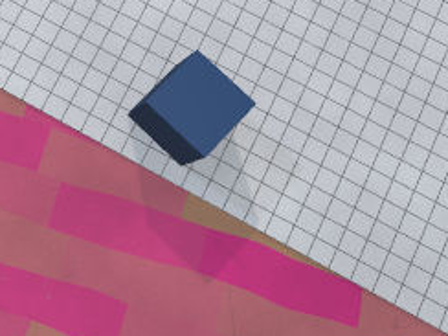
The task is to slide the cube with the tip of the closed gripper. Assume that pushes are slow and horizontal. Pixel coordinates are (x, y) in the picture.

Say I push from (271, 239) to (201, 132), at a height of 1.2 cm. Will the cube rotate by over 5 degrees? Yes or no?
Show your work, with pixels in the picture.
In the picture, it goes mostly up.
The center of mass is at (188, 109).
The push's line passes through the center of mass.
Pushing up, through the center of mass, slides it with almost no turn.
Answer: No
